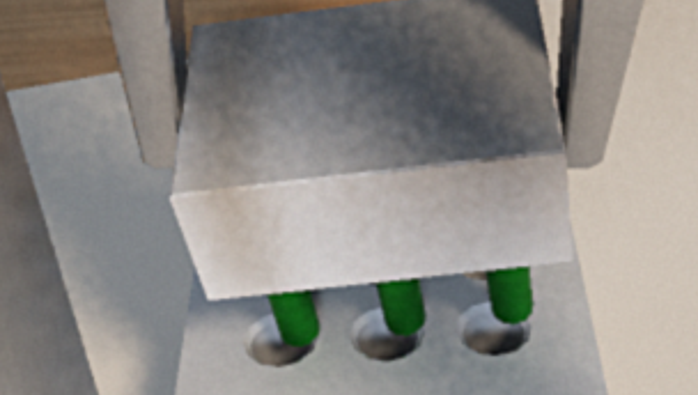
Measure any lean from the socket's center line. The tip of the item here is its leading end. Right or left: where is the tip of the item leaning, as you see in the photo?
right
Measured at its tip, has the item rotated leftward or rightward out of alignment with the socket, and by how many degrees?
Rightward, 5°
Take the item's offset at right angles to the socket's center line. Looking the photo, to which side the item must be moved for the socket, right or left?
Left
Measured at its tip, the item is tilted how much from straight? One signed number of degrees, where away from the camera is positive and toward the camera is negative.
+8°
